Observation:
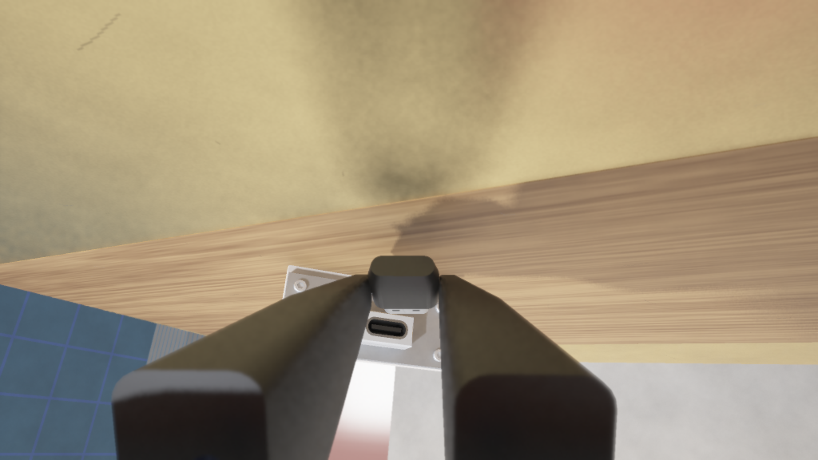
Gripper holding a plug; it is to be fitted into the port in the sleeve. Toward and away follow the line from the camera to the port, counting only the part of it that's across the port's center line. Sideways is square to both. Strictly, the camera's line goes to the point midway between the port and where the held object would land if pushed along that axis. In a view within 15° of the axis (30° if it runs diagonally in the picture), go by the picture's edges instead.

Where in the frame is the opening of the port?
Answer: (387,328)
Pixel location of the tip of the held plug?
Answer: (406,306)
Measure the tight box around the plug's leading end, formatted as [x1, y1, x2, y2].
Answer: [384, 299, 428, 314]
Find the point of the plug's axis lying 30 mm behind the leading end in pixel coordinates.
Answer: (402,269)
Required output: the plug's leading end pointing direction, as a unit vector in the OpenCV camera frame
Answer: [0.04, 0.52, 0.85]
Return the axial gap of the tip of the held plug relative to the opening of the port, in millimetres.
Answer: 34 mm
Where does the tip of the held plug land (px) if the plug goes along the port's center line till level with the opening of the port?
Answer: (380,322)
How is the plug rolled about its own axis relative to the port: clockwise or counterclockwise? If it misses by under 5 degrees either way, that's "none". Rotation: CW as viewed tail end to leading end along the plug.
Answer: none
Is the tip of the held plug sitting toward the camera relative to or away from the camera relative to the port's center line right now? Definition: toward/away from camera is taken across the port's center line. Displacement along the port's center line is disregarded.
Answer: toward
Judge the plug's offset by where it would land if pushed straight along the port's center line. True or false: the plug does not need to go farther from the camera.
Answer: False
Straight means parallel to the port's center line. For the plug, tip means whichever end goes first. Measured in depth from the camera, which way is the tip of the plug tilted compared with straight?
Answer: Away from the camera
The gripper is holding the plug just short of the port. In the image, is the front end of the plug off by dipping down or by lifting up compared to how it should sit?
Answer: down
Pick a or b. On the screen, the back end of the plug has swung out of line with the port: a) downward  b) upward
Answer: b
